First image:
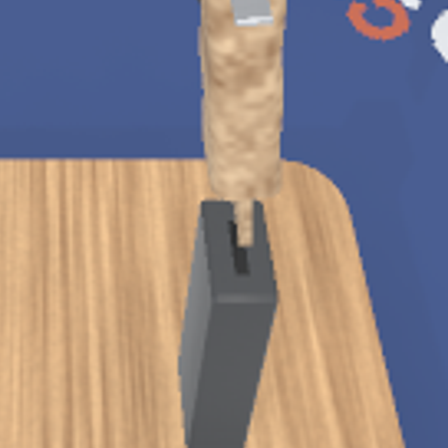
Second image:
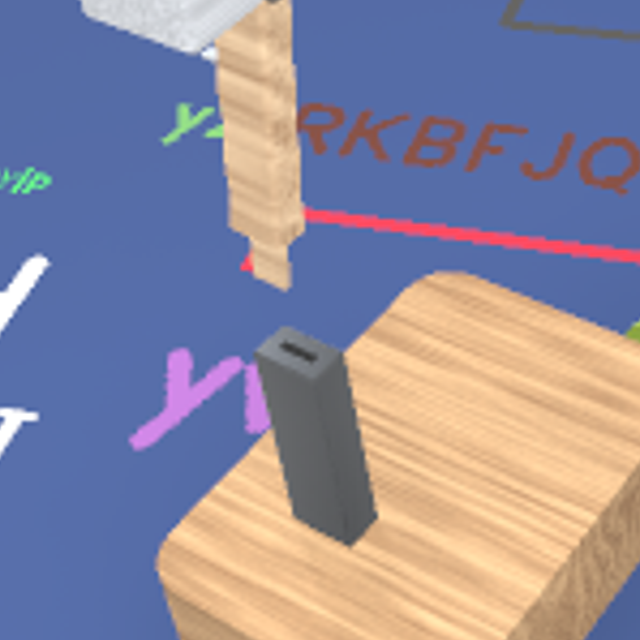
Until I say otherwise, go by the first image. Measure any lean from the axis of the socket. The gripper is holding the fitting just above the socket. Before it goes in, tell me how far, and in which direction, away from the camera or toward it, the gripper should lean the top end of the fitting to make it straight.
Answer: 2 degrees, toward the camera
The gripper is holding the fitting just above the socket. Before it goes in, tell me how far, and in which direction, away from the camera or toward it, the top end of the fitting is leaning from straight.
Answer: 2 degrees, away from the camera
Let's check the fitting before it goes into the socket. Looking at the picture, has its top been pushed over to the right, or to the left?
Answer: Left
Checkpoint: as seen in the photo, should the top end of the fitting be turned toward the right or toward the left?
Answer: right
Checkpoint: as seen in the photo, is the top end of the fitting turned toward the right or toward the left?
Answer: left
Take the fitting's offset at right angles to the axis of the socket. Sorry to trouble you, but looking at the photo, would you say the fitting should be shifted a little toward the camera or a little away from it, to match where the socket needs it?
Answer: away
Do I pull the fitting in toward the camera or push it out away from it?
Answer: Push it out away from the camera, 3.1 mm.
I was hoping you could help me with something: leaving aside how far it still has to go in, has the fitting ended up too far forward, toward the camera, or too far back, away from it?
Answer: forward
